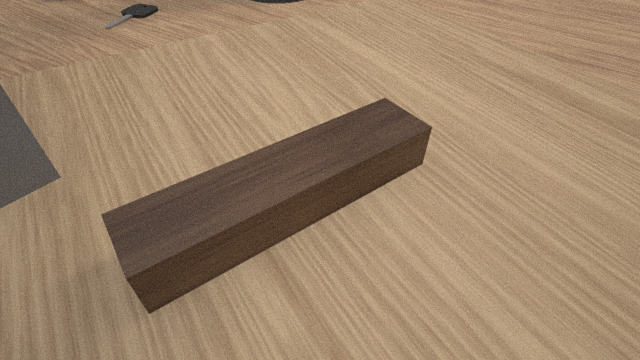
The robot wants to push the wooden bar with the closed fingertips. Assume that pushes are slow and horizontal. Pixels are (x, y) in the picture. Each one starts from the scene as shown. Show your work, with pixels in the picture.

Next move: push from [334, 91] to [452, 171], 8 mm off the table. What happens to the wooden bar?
Center of mass: [290, 184]
Looking along the push, its line passes 73 mm left of the center of mass.
Pushing on the left turns it clockwise.
Answer: It slides, and turns clockwise by about 35° (seen from above).

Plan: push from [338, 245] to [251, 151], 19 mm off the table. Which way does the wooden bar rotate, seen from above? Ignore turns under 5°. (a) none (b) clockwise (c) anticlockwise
Center of mass: [290, 184]
Looking along the push, its line passes 6 mm left of the center of mass.
Pushing on the left turns it clockwise.
Answer: b

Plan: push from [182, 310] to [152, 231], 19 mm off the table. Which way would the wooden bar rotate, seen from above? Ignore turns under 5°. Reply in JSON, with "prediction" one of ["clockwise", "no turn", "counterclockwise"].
Center of mass: [290, 184]
Looking along the push, its line passes 60 mm left of the center of mass.
Pushing on the left turns it clockwise.
Answer: {"prediction": "clockwise"}

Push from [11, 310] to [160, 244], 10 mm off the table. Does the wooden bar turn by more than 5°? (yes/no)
Center of mass: [290, 184]
The line of the push goes through the center of mass.
That leaves almost no lever to turn it.
Answer: no

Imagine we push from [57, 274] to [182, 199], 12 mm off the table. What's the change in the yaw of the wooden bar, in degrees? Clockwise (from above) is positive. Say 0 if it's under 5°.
Center of mass: [290, 184]
Looking along the push, its line passes 29 mm left of the center of mass.
Pushing on the left turns it clockwise.
Answer: 11

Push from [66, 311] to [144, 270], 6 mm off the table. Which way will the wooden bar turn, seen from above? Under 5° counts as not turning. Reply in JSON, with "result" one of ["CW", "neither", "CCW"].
Center of mass: [290, 184]
The line of the push goes through the center of mass.
That leaves almost no lever to turn it.
Answer: {"result": "neither"}
